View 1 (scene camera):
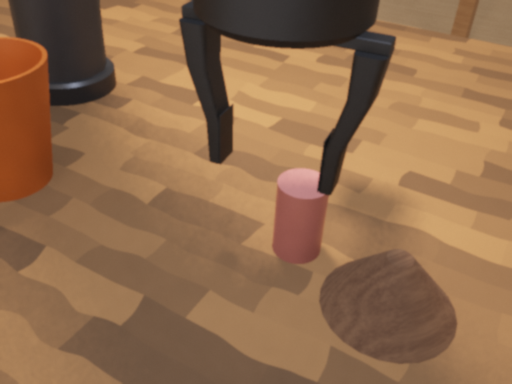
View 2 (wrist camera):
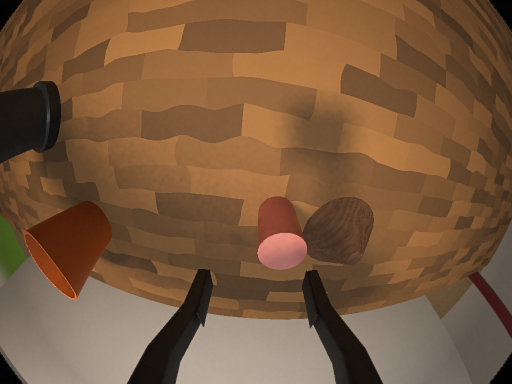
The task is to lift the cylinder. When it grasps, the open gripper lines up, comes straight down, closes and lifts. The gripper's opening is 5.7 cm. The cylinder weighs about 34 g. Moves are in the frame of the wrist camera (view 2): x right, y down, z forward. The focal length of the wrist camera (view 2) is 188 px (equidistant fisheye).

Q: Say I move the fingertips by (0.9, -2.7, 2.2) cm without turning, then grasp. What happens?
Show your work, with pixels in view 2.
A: Open fingertips: (229, 229) and (310, 230)
Their height above the table: 3.0 cm
Way in: clear.
The fingers overlap it by 2.0 cm from their tips.
Width at the pads: 3.0 cm
Once gripped, the pads press on it head-on.
Weight: about 34 g
Center of mass: (279, 230), 0.3 cm horizontally from the middle of where it's gripped
The pads can hold that.
Answer: It's held firmly, and lifts cleanly.
